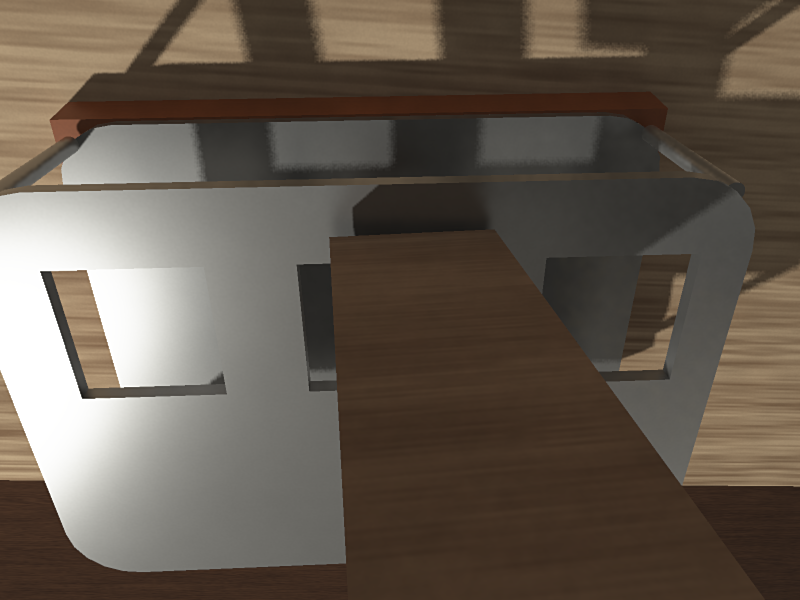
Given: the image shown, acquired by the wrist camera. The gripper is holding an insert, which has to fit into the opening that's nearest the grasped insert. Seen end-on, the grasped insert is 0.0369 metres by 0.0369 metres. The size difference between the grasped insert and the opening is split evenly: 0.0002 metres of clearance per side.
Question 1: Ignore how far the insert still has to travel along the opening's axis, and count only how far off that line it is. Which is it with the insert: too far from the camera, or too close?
Too close to the camera, 9 mm.

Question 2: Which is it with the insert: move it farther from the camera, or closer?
Move it farther from the camera, 9 mm.

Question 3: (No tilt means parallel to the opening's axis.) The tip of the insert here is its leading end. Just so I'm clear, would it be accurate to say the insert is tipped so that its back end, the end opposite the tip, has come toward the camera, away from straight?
Yes

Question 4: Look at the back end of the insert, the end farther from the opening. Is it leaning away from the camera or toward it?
Toward it

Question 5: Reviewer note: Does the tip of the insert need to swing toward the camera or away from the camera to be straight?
The tip needs to swing 3° toward the camera.

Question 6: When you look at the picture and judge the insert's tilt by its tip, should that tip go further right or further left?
The tip should go further right.

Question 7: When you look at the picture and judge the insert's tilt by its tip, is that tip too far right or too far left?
The tip is too far left.

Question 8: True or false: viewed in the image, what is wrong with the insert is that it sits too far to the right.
True

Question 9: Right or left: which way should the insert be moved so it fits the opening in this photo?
left

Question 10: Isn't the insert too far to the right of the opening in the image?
Yes
